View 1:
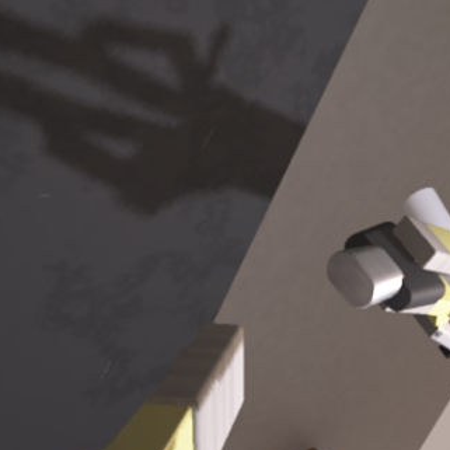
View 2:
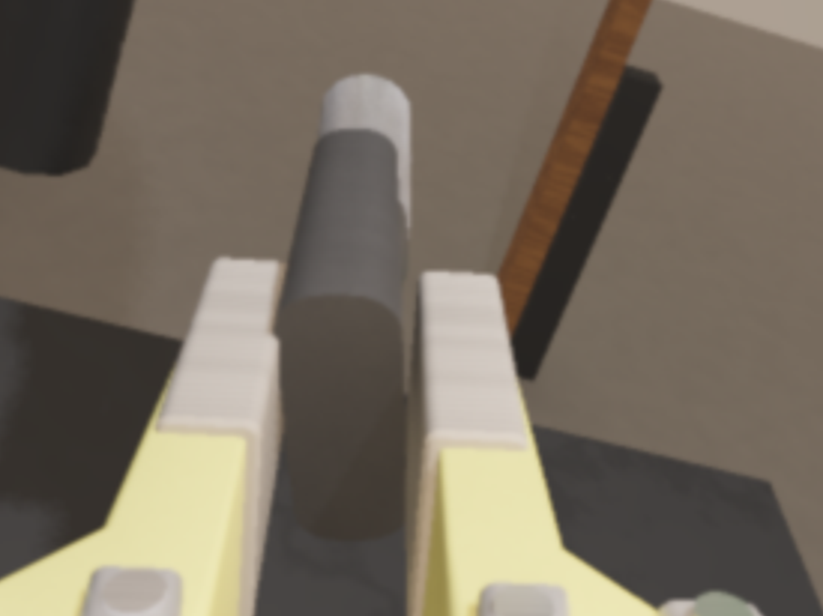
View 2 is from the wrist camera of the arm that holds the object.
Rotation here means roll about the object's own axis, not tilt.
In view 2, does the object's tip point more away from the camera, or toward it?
Away
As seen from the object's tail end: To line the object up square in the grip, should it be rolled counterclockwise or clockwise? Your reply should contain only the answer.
Clockwise
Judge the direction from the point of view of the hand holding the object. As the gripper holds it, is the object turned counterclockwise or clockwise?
Counterclockwise
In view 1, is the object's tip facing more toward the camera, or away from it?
Toward
